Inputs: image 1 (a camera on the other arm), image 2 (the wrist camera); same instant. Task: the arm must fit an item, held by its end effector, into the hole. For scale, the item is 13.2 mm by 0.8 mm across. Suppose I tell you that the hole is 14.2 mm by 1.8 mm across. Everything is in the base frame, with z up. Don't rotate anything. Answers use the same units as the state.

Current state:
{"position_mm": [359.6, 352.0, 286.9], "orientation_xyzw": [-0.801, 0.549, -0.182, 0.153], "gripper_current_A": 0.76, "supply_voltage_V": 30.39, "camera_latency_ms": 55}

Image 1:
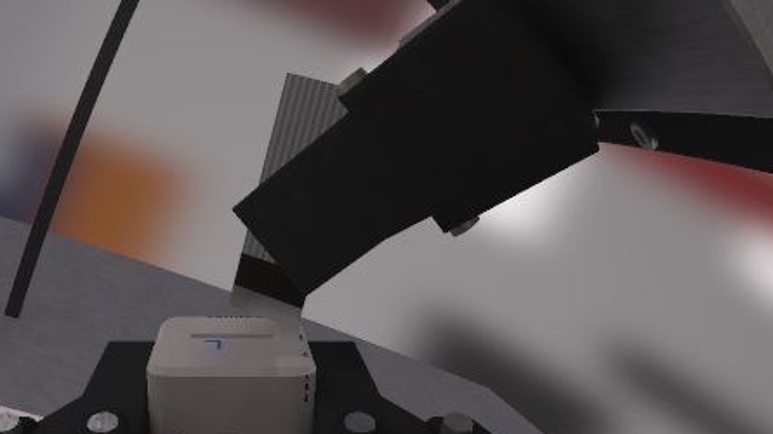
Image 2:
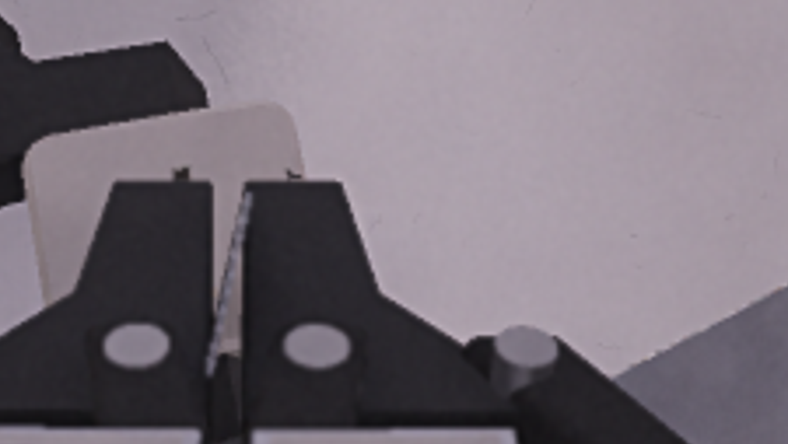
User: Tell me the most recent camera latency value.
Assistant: 55 ms

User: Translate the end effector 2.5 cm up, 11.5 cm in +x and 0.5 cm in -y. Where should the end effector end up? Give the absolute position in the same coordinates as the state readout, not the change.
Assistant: [474.6, 347.0, 311.9]
